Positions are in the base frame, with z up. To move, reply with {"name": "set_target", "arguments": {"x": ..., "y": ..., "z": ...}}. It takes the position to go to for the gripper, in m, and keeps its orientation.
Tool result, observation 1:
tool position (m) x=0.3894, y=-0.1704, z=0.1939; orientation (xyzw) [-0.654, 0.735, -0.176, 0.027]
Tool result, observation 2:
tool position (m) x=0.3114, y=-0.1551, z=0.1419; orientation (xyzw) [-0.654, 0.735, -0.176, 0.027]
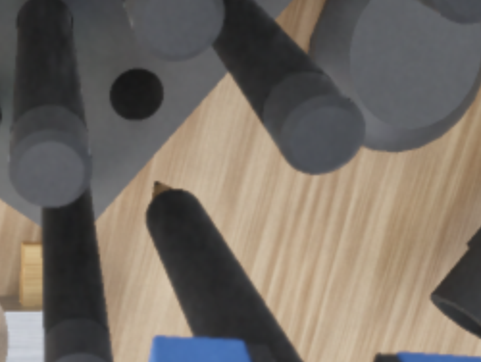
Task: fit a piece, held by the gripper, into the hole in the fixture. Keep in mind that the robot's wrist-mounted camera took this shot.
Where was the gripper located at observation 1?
x=0.3894, y=-0.1704, z=0.1939
